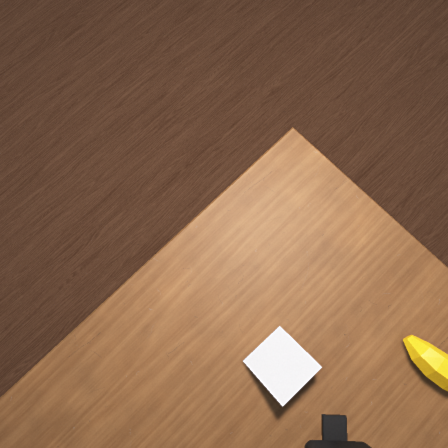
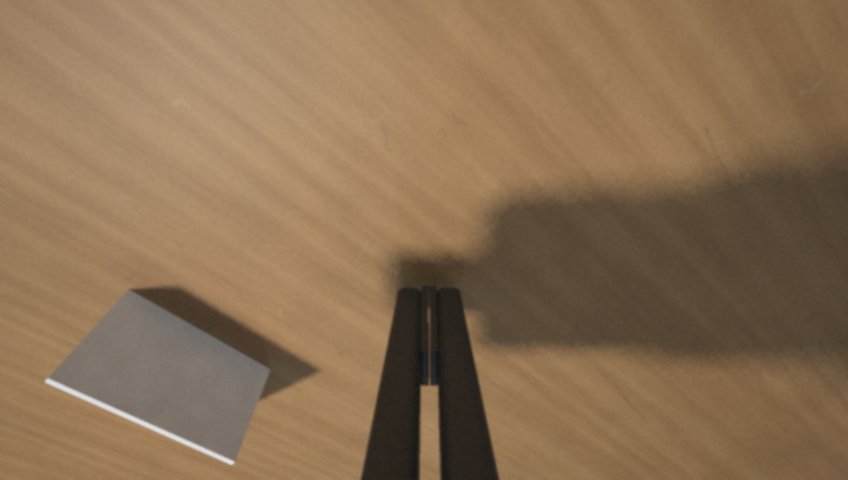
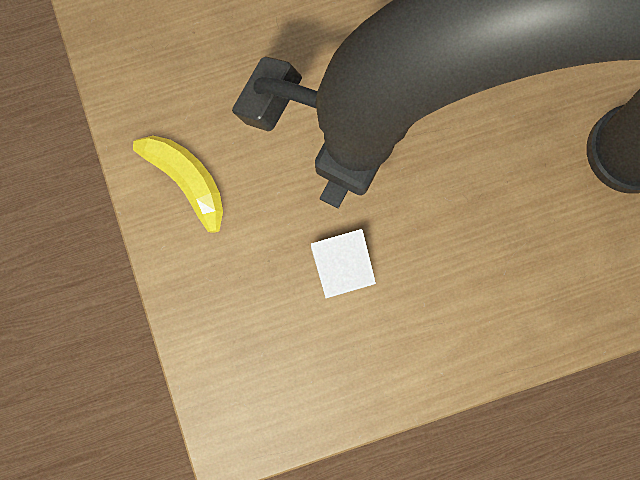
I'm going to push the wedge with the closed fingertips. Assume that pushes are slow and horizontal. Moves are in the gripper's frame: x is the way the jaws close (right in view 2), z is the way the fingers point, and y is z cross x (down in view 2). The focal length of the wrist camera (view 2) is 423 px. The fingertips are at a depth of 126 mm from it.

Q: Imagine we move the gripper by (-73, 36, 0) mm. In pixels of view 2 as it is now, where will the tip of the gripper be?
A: (220, 382)

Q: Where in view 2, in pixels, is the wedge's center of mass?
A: (159, 386)

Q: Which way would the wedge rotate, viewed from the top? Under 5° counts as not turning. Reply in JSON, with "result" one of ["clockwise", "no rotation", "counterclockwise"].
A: {"result": "clockwise"}
